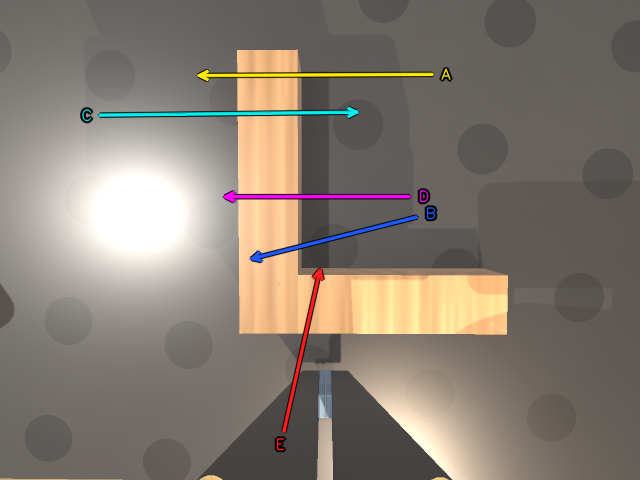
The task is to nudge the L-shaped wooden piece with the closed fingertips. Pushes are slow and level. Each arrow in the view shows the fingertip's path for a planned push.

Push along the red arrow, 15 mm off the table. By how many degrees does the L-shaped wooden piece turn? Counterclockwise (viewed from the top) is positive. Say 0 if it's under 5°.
0
